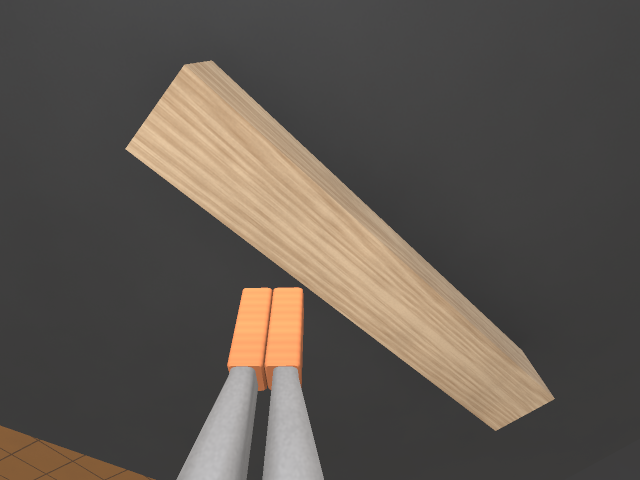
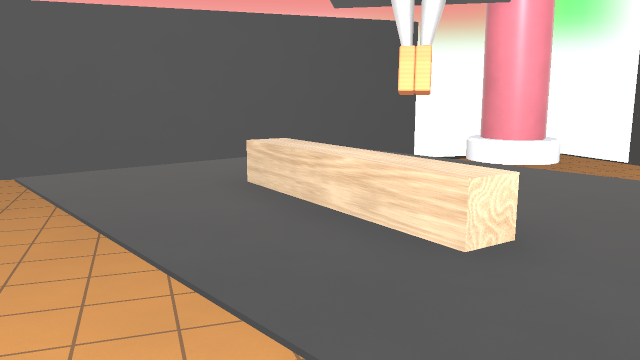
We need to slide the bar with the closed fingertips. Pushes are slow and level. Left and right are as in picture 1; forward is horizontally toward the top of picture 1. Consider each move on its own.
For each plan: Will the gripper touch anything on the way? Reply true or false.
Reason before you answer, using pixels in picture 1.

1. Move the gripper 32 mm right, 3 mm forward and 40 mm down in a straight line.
Path of the gripper's tip: [274, 301] to [371, 226]
Height above the table: 64 mm to 24 mm
After 42 mm, a finger hits the bar at [353, 247].
Answer: true

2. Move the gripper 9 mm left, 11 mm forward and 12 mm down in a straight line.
Path of the gripper's tip: [274, 301] to [246, 243]
Height above the table: 64 mm to 52 mm
Nothing is in the way.
Answer: false

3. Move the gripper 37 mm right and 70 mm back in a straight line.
Path of the gripper's tip: [274, 301] to [388, 454]
Height above the table: 64 mm to 64 mm
Nothing is in the way.
Answer: false

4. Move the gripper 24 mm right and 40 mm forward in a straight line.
Path of the gripper's tip: [274, 301] to [372, 155]
Height above the table: 64 mm to 64 mm
Nothing is in the way.
Answer: false
